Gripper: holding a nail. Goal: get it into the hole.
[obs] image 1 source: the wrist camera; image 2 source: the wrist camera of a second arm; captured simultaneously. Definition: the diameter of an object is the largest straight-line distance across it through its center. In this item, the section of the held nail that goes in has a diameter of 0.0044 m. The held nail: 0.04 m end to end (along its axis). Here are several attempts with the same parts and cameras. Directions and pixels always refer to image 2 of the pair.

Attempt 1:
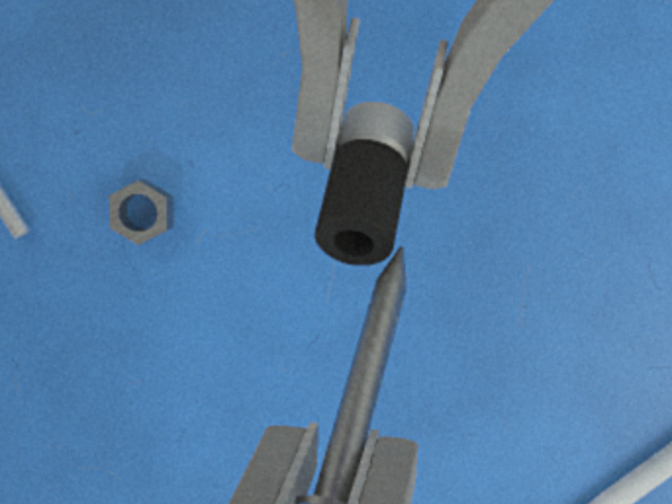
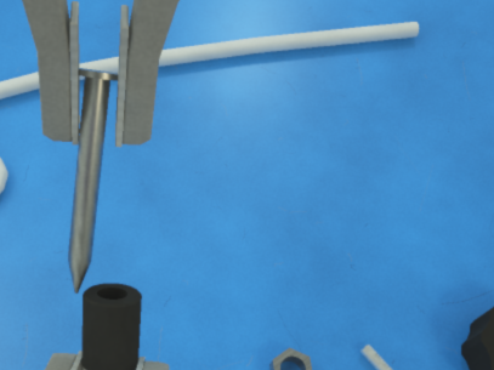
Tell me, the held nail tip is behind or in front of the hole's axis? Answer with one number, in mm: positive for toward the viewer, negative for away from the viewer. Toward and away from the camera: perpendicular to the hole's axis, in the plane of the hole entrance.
0.3
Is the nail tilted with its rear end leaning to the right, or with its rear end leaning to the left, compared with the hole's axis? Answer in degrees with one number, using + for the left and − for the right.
-5
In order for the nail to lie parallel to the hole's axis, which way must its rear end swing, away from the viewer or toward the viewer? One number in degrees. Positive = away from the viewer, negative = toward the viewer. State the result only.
-2
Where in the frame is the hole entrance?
[112, 293]
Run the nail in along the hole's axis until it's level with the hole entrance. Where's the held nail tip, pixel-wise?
[76, 293]
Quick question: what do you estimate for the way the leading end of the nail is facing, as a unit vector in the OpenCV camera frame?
[-0.14, 0.95, 0.29]

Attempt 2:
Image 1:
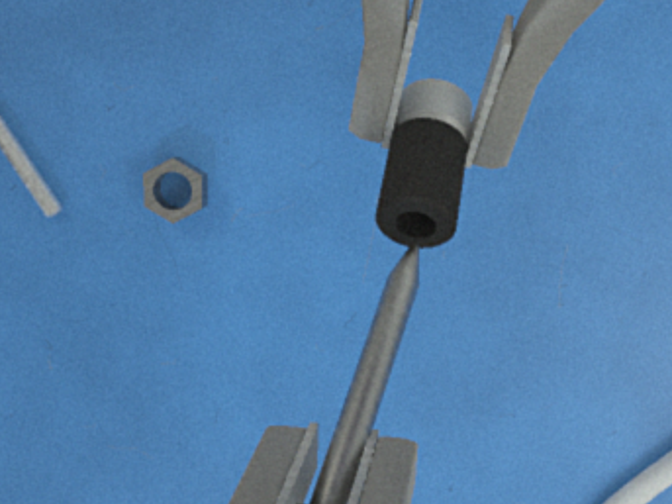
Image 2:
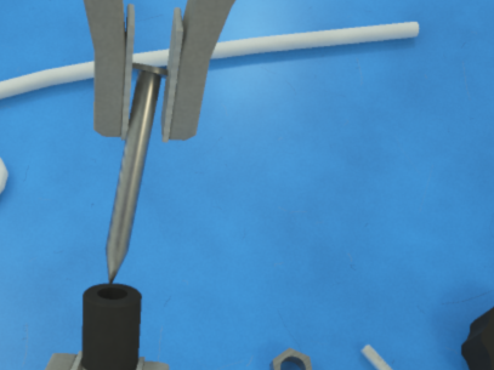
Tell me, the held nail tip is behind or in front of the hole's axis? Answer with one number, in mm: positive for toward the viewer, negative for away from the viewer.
-1.1
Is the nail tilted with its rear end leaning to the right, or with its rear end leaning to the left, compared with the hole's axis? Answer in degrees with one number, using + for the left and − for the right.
-9
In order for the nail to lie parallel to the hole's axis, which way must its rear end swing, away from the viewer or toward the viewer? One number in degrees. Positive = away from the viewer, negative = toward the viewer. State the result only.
-7
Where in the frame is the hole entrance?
[112, 293]
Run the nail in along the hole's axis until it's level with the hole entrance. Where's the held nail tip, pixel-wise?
[110, 291]
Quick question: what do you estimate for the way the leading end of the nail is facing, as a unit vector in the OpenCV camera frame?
[-0.20, 0.96, 0.19]

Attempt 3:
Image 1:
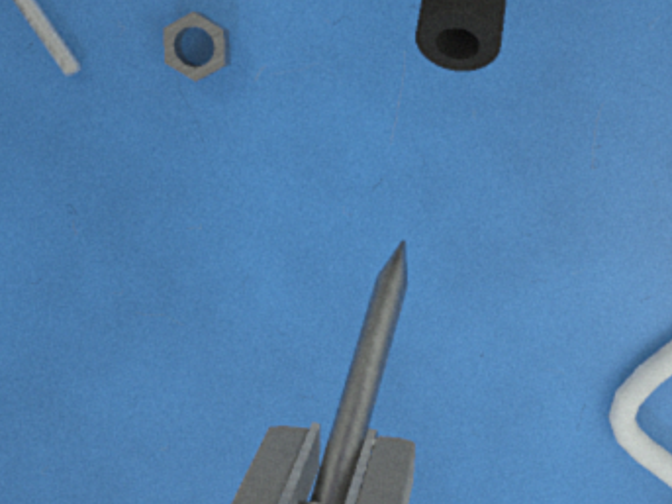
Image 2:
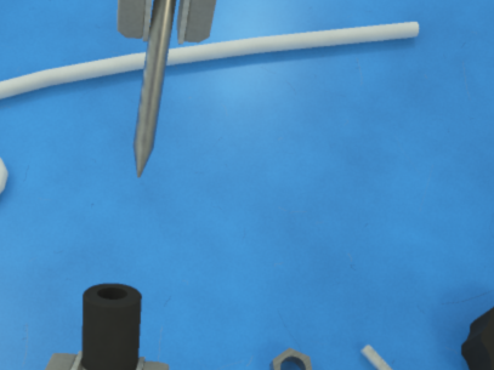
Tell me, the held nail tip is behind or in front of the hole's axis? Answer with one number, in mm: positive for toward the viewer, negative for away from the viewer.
-20.2
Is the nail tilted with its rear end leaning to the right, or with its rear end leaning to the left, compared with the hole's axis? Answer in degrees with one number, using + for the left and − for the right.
-6
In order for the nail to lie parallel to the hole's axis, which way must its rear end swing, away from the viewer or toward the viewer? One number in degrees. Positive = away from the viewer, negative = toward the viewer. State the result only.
1
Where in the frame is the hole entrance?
[112, 293]
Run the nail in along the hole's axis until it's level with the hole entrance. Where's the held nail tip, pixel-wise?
[135, 257]
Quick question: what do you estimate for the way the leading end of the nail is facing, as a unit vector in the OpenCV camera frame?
[-0.17, 0.93, 0.33]

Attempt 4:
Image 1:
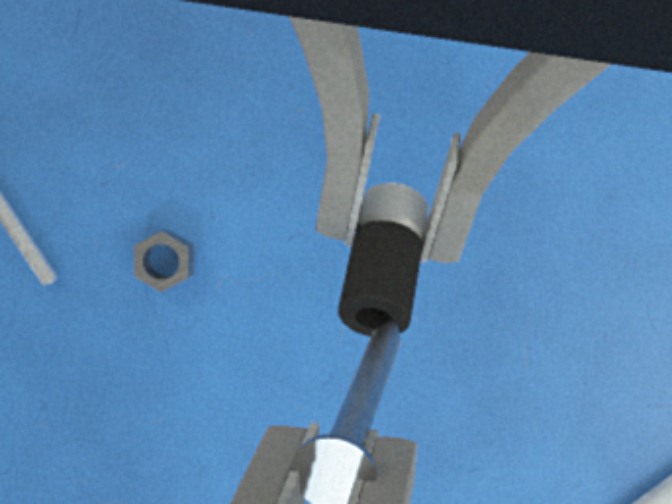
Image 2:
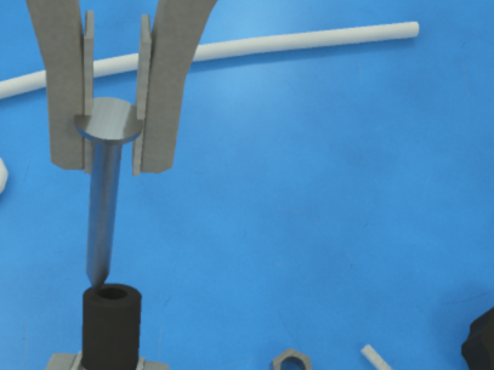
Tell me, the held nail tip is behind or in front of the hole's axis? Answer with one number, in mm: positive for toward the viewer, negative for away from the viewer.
0.6
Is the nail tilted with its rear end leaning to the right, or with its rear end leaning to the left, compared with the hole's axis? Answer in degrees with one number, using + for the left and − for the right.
-2
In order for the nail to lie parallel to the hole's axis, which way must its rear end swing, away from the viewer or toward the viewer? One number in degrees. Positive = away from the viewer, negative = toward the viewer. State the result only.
29
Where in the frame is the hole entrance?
[112, 293]
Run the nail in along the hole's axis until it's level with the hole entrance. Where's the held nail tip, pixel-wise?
[96, 294]
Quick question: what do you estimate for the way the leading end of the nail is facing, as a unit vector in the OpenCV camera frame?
[-0.15, 0.66, 0.74]

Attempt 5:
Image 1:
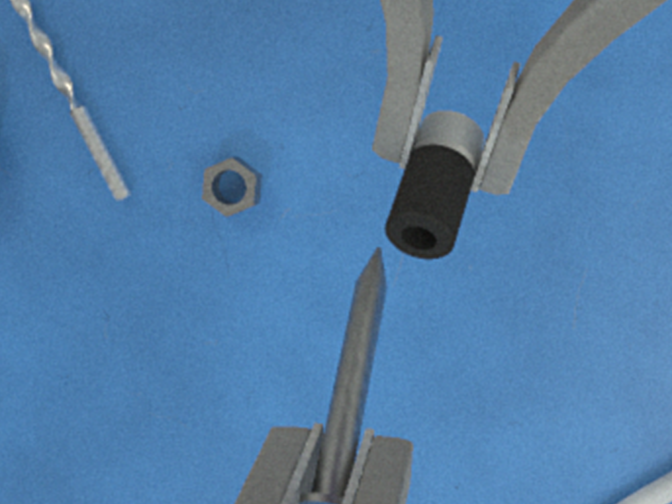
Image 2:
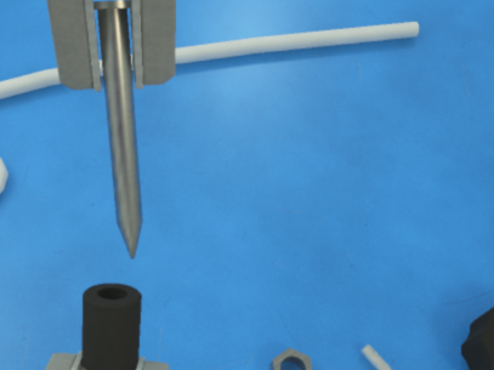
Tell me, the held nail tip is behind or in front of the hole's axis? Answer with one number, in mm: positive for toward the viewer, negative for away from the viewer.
10.2
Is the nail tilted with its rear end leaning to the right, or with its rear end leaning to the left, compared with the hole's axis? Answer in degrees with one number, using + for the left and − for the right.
7
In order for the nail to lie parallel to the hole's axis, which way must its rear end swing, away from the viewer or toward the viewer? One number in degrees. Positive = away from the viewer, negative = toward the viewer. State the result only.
1
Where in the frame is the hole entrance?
[112, 293]
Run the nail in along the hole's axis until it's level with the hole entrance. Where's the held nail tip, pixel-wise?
[130, 317]
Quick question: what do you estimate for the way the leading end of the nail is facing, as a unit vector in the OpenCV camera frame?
[0.05, 0.93, 0.36]

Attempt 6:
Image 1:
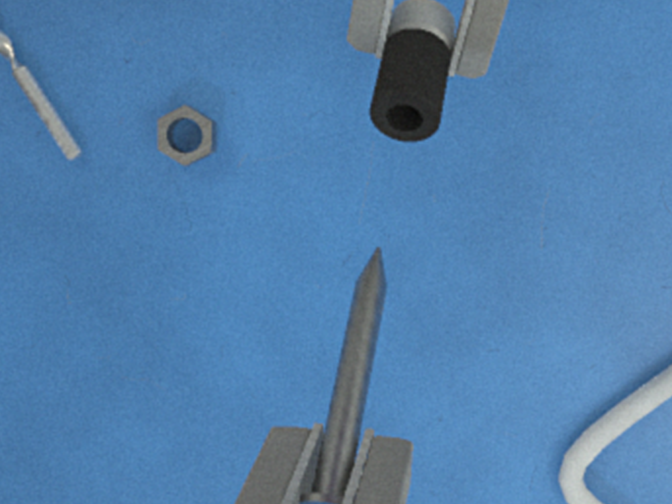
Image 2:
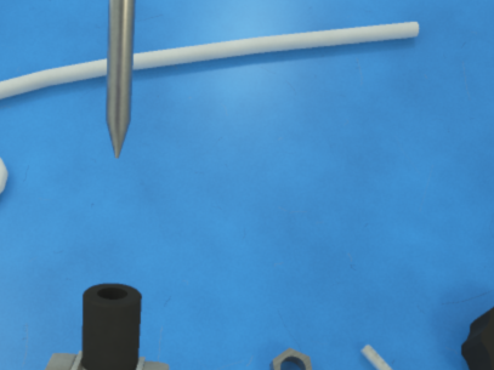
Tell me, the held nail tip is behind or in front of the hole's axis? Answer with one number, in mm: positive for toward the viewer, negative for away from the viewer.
0.0
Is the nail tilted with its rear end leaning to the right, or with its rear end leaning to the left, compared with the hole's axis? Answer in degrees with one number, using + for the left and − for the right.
0
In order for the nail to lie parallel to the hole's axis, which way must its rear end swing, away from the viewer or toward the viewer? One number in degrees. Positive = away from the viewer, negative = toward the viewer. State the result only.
0
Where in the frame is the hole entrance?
[112, 293]
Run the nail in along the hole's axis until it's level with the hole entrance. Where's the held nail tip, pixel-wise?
[112, 293]
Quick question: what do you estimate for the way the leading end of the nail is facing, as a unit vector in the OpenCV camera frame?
[-0.07, 0.94, 0.33]
